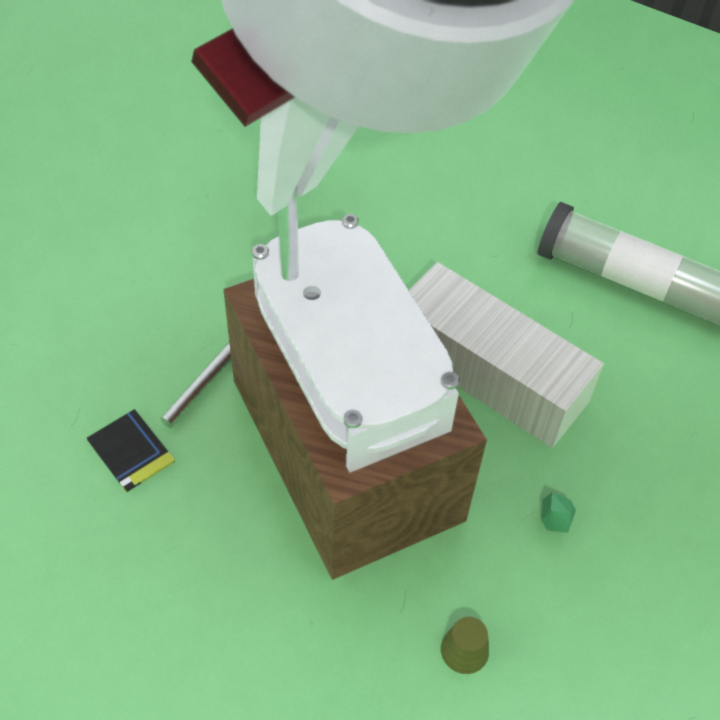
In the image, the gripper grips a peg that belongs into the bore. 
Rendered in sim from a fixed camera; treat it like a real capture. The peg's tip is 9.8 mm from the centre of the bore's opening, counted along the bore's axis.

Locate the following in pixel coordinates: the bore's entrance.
[311, 292]

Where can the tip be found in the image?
[289, 273]

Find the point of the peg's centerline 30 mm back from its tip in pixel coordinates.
[288, 217]

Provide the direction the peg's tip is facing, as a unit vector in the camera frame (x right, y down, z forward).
[-0.03, 0.57, 0.82]

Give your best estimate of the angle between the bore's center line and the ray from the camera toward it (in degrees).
38°

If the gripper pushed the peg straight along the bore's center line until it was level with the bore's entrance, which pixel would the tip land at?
[290, 290]

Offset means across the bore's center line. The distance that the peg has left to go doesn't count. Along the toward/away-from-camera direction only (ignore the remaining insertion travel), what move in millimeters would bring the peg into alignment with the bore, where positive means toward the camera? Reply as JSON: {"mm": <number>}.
{"mm": 1.1}

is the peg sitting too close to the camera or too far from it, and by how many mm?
too far from the camera, 1.1 mm

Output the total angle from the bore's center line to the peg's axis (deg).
0°
